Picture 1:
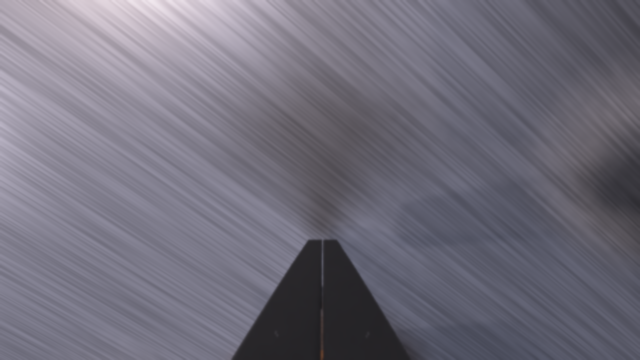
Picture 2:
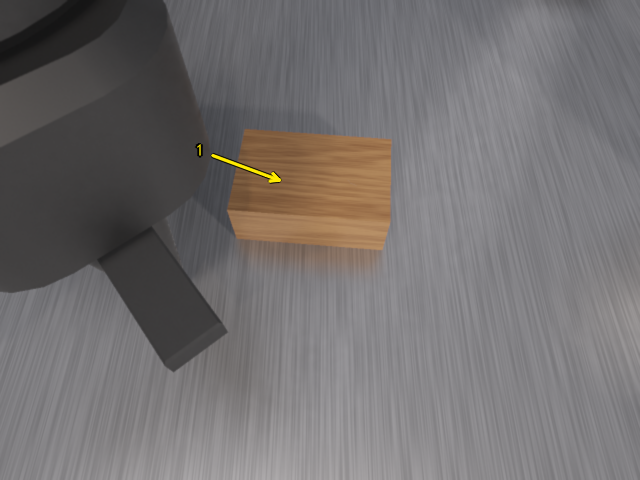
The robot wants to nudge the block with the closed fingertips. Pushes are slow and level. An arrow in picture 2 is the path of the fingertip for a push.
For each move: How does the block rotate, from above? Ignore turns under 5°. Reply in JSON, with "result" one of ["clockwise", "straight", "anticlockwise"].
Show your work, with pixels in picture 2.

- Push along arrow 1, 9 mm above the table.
Center of mass: (313, 189)
Path: (212, 155) to (279, 180)
The line of the push goes through the center of mass.
That leaves almost no lever to turn it.
Answer: {"result": "straight"}
